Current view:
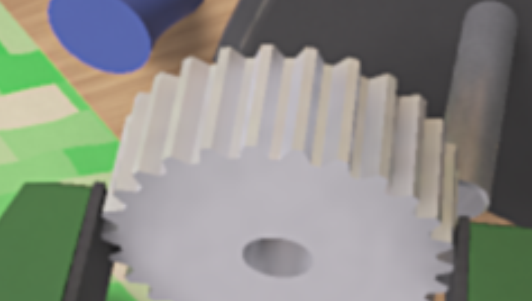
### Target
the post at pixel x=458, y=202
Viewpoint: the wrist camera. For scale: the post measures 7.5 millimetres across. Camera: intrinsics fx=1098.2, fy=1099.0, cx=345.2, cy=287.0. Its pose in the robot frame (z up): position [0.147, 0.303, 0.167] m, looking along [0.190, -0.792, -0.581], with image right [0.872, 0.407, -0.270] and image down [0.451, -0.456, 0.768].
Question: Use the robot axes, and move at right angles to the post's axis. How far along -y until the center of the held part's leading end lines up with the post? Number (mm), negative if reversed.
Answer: -2
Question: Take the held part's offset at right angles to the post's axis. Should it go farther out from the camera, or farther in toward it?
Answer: Farther out from the camera, 5 mm.
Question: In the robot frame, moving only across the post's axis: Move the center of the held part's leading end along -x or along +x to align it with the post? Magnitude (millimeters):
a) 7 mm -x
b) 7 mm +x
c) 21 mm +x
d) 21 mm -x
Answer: c
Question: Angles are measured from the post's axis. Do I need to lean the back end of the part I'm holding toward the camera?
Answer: Yes.
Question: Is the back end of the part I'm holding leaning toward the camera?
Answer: No.
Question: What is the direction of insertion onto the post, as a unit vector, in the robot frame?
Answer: [-0.09, 0.00, -1.00]
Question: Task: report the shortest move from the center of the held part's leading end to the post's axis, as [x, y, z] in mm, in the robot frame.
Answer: [21.1, 1.6, -1.8]
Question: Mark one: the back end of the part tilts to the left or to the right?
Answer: right
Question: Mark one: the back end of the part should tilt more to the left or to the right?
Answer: left
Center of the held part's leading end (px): [291, 163]
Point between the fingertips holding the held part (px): [282, 227]
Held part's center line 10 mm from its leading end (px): [281, 233]
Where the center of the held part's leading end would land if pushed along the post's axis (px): [298, 138]
